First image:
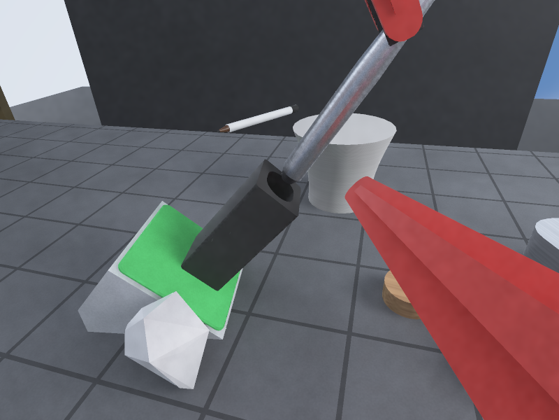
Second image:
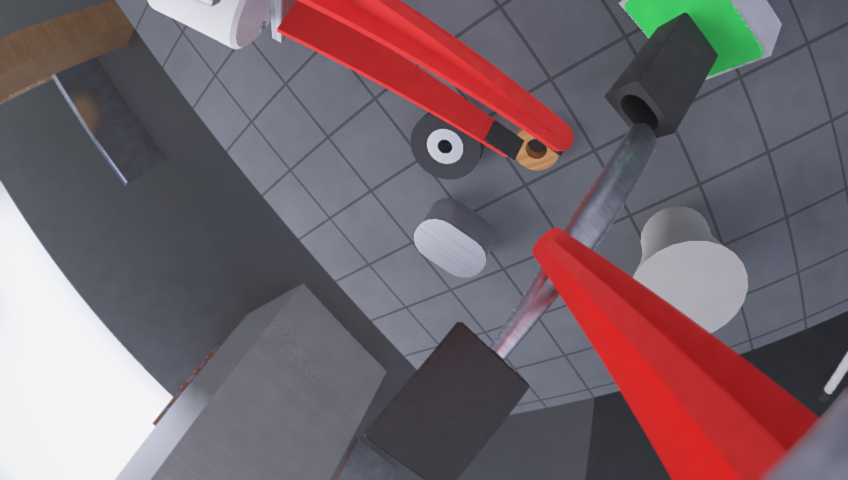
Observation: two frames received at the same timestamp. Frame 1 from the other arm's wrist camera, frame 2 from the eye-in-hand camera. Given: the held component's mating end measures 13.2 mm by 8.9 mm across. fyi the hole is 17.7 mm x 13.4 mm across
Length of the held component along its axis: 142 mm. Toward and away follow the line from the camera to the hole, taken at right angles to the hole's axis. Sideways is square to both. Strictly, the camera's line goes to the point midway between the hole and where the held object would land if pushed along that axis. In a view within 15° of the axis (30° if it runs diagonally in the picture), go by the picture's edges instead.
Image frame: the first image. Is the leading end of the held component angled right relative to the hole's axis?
Yes
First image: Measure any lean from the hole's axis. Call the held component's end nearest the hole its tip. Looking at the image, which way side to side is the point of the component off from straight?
Right
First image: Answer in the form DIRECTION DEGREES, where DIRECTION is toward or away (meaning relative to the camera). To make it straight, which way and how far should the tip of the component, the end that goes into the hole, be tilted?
toward 3.0
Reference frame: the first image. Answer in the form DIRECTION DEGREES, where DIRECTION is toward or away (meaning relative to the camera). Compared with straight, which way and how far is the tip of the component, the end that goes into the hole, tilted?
away 3.0
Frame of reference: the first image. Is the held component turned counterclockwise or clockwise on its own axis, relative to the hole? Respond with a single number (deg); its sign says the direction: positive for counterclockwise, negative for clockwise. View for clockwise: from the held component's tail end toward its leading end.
0.0
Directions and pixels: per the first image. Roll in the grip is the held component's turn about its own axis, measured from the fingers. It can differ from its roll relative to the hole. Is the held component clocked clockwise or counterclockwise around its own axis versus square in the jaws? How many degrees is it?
Clockwise, 0.1 degrees
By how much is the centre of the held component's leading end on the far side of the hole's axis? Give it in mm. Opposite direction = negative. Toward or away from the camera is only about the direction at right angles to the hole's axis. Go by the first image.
8.0
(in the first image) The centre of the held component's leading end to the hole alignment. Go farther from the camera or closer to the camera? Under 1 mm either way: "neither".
Closer
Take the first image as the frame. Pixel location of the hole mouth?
(280, 186)
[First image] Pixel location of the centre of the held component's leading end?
(287, 178)
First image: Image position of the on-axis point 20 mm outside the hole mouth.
(314, 151)
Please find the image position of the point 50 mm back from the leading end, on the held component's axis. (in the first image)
(365, 73)
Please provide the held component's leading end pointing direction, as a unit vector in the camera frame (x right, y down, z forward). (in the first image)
[-0.53, 0.68, 0.50]
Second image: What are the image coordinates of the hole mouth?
(639, 113)
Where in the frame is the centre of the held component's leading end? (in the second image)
(647, 131)
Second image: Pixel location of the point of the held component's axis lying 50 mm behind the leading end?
(590, 222)
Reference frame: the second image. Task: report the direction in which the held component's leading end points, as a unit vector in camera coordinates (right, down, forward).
[0.63, -0.72, 0.29]
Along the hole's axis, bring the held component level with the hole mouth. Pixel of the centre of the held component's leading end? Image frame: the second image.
(648, 129)
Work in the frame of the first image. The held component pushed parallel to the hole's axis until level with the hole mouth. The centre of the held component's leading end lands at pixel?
(285, 180)
